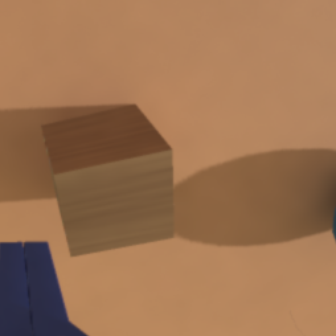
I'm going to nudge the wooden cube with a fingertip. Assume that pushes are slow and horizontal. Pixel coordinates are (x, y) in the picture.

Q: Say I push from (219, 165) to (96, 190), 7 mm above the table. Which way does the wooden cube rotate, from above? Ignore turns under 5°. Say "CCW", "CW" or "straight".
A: CW
